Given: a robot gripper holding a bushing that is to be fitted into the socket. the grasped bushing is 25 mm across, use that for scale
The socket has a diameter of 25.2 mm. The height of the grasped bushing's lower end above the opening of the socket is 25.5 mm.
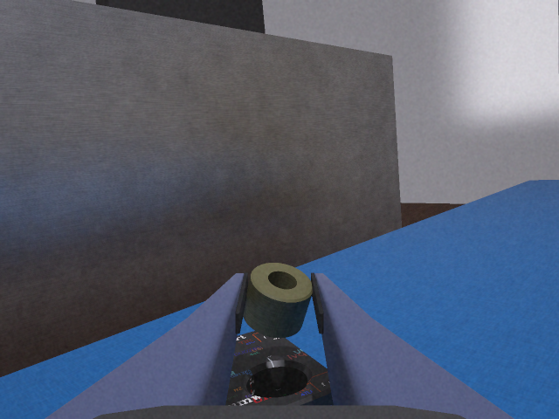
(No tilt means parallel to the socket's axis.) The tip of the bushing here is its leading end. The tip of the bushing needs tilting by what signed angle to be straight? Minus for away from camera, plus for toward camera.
+19.5°
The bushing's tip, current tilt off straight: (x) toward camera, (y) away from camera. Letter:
y
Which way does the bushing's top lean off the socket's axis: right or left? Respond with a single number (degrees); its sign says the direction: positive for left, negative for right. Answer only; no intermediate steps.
-16.7
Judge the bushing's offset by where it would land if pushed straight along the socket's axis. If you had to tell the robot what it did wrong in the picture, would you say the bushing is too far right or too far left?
I'd say it's too far right.
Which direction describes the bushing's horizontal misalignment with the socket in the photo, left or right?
Right
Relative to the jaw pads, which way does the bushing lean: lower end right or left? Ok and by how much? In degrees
12.6° left
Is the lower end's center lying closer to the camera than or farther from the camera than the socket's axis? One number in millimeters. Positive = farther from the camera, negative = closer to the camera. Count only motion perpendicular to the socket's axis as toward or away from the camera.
+2.0
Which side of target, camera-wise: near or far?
Far.
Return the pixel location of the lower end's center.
(272, 315)
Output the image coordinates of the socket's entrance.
(276, 377)
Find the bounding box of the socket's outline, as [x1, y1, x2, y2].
[245, 362, 307, 394]
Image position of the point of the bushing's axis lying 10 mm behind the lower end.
(278, 296)
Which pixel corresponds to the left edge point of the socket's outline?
(245, 381)
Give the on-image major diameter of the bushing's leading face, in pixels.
62
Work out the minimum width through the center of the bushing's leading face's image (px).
39
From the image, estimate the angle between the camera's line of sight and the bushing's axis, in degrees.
51.4
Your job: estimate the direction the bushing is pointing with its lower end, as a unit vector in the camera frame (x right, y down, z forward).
[-0.22, 0.88, 0.42]
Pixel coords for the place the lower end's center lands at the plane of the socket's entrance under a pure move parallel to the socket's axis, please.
(278, 374)
